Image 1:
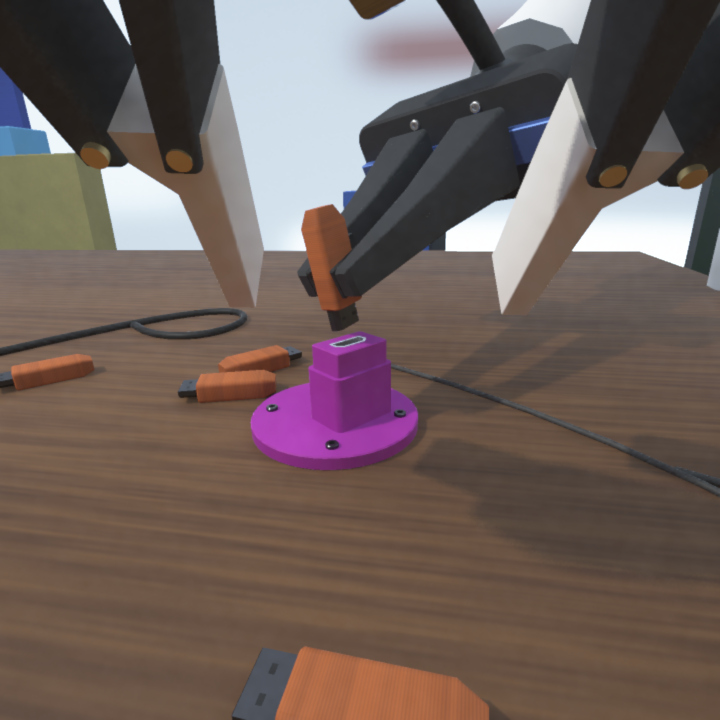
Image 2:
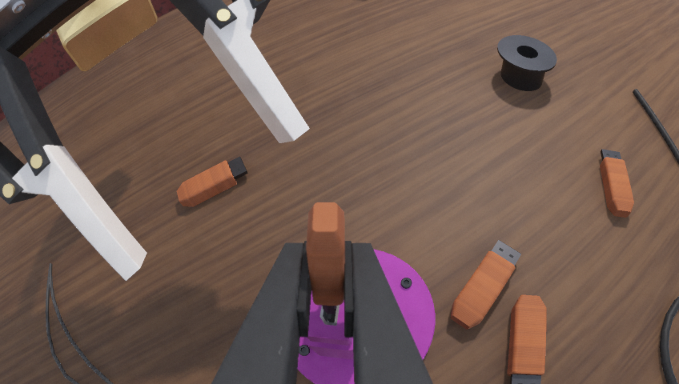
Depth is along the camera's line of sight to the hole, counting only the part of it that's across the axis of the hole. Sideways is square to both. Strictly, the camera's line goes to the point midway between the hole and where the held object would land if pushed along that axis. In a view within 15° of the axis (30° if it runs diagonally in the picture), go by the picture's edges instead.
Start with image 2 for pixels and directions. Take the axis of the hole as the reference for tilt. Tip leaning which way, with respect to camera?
Toward the camera.

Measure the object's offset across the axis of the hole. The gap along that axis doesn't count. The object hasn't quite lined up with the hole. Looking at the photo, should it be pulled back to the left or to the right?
It should be pulled back to the left.

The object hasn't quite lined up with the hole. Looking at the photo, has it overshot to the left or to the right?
It has overshot to the right.

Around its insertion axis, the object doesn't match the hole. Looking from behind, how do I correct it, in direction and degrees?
Clockwise by 8.7°

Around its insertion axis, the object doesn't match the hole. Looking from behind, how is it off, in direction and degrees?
Counter-clockwise by 8.7°

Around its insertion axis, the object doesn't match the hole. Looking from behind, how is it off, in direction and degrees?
Counter-clockwise by 8.7°

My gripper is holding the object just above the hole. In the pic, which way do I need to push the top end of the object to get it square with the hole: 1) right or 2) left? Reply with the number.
2

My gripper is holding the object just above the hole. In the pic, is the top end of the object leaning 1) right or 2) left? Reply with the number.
1
